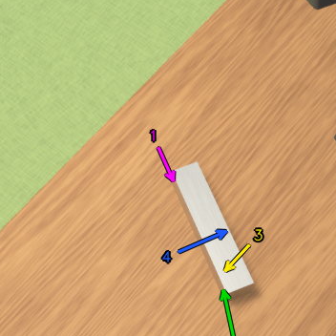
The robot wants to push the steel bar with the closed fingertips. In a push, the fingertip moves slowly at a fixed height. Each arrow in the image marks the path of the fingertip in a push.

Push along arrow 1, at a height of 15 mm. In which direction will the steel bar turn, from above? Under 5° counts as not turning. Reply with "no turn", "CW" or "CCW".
no turn
